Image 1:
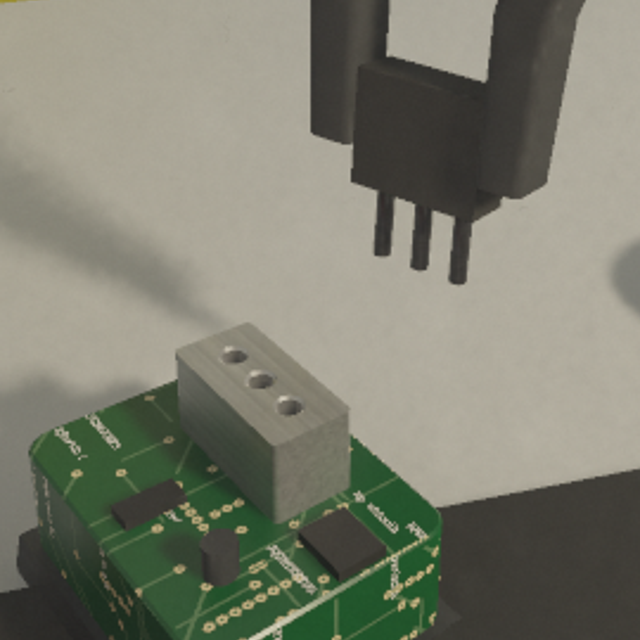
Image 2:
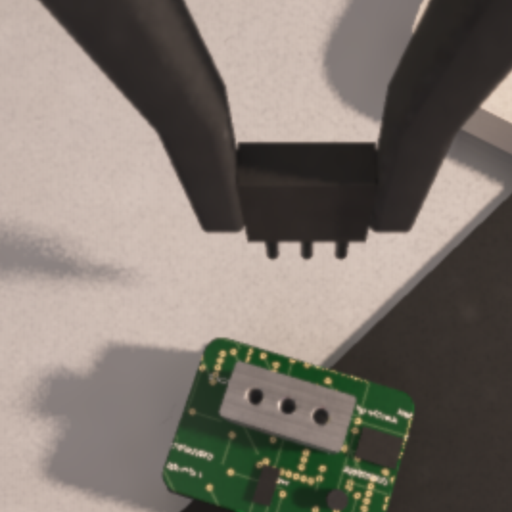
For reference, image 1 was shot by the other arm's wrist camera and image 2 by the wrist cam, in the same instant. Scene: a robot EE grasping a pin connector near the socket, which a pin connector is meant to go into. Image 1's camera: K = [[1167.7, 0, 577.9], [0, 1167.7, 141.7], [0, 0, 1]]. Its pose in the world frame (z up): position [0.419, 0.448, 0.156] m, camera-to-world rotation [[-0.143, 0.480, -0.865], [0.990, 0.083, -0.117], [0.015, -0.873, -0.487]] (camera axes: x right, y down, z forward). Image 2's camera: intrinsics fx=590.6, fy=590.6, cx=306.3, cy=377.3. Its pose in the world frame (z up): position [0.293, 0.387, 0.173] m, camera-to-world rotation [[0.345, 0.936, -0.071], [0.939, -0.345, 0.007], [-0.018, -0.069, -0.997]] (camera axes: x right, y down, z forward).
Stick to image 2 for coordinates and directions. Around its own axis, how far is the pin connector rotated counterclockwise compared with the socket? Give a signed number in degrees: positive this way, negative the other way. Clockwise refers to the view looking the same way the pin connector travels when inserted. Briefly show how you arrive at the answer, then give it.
Across its leading end, its midline runs from (266, 253) to (346, 253)
Matched to the socket, that would run from (268, 243) to (345, 264)
So it's rolled about 17° counterclockwise
Final answer: 17

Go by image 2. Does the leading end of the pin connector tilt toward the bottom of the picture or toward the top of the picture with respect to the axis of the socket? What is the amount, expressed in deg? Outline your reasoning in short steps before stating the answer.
Leading end at (306, 253)
30 mm back along its center line: (306, 178)
If it were straight, that would be at (308, 192)
The difference has a component of 14.4 px toward the top of the picture
At about 5.01 px/mm, that's 14.4 / 5.01 = 2.9 mm
Its back end leans asin(2.9 / 30) = 6° that way, so its leading end points toward the bottom of the picture
Final answer: Down, 6 deg

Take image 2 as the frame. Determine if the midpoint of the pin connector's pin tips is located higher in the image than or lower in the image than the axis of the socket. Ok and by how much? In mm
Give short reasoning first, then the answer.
Leading end at (306, 253), socket at (288, 406)
Gap along the axis ≈ 4.3 mm
Pushed straight in, it lands at (306, 260)
Its miss has a component of 145.7 px toward the top of the picture
Scale that way ≈ 4.1 px/mm
Offset = 145.7 / 4.1 = 35.5 mm
Final answer: Higher, 35.5 mm

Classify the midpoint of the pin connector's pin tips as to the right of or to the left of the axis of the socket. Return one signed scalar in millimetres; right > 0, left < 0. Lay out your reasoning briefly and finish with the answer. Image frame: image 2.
Leading end at (306, 253), socket at (288, 406)
Gap along the axis ≈ 4.3 mm
Pushed straight in, it lands at (306, 260)
Its miss has a component of 18.1 px right
Scale that way ≈ 4.21 px/mm
Offset = 18.1 / 4.21 = 4.3 mm
Final answer: 4.3

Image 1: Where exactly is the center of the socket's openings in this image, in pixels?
(260, 379)

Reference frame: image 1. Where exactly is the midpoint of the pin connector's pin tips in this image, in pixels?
(419, 266)

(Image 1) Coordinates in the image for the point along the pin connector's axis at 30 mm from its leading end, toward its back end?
(433, 105)

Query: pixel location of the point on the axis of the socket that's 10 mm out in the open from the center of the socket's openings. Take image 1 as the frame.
(259, 324)

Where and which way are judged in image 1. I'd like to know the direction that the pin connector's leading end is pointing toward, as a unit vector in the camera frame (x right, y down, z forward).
[-0.12, 0.93, 0.33]

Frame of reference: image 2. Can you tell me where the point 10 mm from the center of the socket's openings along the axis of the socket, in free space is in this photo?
(287, 400)

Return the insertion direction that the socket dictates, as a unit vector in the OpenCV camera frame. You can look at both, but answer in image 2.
[-0.01, 0.17, 0.99]

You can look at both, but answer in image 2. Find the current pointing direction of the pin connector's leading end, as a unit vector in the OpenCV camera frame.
[0.00, 0.26, 0.97]

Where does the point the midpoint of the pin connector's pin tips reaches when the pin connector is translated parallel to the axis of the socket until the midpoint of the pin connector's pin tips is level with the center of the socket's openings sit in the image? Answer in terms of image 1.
(418, 287)

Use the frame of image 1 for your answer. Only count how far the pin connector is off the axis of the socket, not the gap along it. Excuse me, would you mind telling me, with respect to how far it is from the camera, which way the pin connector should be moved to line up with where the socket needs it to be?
Nearer the camera

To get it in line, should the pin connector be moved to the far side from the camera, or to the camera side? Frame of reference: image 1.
To the camera side, 25.3 mm.
